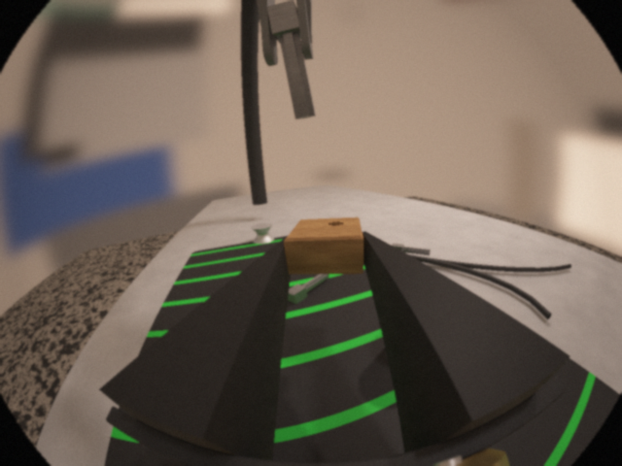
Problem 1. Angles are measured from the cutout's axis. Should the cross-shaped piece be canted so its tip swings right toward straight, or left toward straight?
Left

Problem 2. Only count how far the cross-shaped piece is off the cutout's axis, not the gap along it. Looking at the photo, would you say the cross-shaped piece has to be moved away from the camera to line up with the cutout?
Yes

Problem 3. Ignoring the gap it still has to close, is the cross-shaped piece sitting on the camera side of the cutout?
Yes

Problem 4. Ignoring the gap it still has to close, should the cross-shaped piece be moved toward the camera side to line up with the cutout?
No

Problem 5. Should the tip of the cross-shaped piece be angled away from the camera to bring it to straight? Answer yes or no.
no

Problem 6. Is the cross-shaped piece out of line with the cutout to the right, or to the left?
left
